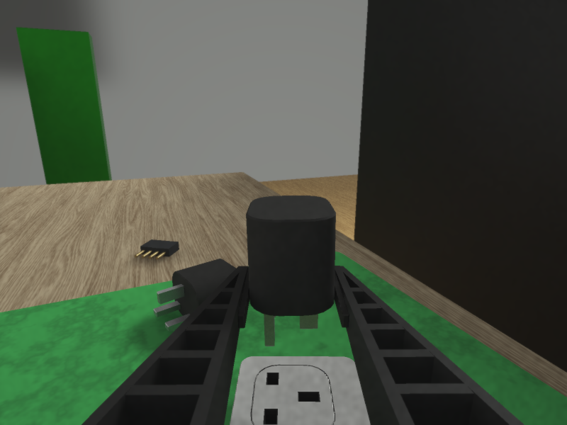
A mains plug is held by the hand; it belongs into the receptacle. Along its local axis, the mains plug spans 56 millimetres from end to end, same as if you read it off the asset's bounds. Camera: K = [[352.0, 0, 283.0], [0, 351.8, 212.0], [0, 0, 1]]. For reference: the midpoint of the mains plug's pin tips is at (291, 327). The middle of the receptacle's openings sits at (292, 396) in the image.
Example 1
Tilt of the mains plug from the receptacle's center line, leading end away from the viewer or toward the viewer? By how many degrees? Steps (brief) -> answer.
If it were straight, the mains plug would be seen about 56° from end-on
It's seen about 58° from end-on
Its top leans 58 - 56 = 2° away from the viewer, so its leading end points toward the viewer
Final answer: toward, 2 deg
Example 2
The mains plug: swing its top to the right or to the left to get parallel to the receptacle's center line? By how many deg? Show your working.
Leading end at (291, 327)
50 mm back along its center line: (290, 220)
If it were straight, that would be at (292, 221)
The difference has a component of 2.2 px to the left
At about 2.42 px/mm, that's 2.2 / 2.42 = 0.9 mm
Its top leans asin(0.9 / 50) = 1° that way, so its leading end points to the right
Final answer: right, 1 deg
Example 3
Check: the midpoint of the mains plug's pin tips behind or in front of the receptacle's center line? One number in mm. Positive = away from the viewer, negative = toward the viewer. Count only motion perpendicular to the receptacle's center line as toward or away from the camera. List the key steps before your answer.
Leading end at (291, 327), receptacle at (292, 396)
Gap along the axis ≈ 32.0 mm
Pushed straight in, it lands at (291, 385)
Its miss has a component of 10.7 px away from the viewer
Scale that way ≈ 1.65 px/mm
Offset = 10.7 / 1.65 = 6.5 mm
Final answer: +6.5
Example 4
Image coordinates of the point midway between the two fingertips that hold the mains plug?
(290, 271)
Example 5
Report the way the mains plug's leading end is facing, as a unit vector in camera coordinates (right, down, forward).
[0.02, 0.97, 0.24]
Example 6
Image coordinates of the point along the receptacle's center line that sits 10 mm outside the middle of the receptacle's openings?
(292, 378)
